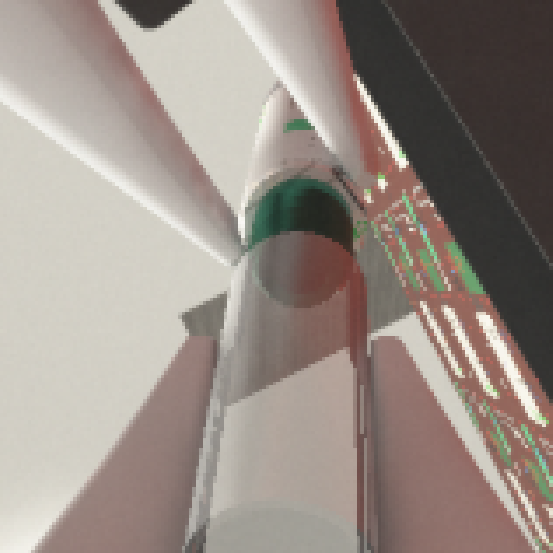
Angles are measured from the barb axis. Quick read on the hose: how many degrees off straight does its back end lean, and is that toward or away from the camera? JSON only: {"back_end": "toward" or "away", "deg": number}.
{"back_end": "away", "deg": 6}
